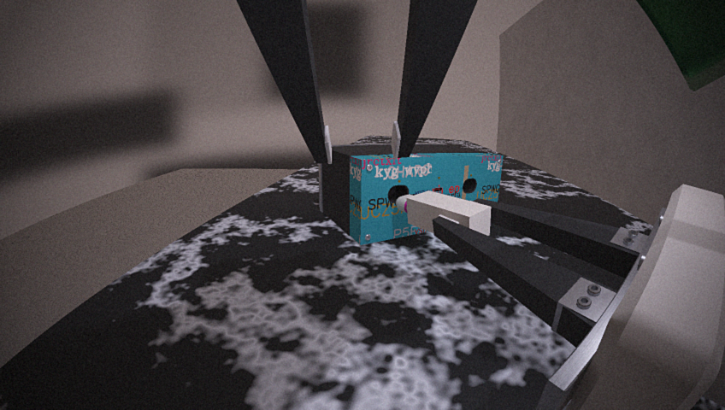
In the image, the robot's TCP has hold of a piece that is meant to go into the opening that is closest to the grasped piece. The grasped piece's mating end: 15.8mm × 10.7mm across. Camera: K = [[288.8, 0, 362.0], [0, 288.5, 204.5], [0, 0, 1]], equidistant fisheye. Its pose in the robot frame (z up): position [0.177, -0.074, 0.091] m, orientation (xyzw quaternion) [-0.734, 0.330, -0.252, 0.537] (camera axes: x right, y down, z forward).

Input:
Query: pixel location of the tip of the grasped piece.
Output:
(402, 201)
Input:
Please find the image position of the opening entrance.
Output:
(398, 194)
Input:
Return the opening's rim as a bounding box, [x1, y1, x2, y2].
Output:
[388, 185, 408, 202]
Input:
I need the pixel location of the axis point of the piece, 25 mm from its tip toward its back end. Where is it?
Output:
(426, 209)
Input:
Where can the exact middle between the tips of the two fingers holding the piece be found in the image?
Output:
(455, 215)
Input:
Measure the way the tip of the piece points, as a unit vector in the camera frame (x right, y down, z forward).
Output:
[-0.53, -0.21, 0.82]
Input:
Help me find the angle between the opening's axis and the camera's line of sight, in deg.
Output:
36
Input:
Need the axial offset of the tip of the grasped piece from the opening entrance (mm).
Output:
3
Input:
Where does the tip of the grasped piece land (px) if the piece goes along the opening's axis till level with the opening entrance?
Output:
(400, 200)
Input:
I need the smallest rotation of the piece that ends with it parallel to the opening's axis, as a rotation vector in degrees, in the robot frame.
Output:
[3, -1, -6]
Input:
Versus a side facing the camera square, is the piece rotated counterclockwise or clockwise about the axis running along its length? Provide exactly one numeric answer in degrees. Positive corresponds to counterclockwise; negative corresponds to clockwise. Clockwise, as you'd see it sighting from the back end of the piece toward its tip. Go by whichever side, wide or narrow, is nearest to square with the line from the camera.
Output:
28
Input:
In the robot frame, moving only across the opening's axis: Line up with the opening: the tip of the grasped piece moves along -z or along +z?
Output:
+z
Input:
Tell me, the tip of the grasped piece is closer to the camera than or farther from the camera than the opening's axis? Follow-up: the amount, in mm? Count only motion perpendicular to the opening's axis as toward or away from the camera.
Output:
4 mm farther
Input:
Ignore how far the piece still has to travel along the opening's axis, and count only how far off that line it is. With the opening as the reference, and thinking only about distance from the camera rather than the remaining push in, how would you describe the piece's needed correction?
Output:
Closer to the camera
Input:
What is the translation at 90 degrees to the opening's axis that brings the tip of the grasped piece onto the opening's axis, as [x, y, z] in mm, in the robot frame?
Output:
[-1.5, 0.6, 5.1]
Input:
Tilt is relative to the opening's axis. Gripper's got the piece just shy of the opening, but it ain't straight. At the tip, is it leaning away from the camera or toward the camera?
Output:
Toward
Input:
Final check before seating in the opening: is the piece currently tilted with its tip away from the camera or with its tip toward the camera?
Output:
It is tilted with its tip 4° toward the camera.
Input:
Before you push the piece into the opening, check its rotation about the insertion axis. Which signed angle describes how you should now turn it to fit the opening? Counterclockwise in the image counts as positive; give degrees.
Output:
-7°
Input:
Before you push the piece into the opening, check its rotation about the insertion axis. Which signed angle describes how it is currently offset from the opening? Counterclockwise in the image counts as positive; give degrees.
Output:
+7°
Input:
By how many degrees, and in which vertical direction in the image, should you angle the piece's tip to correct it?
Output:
5° up
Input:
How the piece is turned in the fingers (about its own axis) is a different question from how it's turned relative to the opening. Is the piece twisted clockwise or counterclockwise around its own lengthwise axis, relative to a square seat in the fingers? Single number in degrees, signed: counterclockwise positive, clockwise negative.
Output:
-6
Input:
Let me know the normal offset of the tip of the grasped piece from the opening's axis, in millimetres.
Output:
5
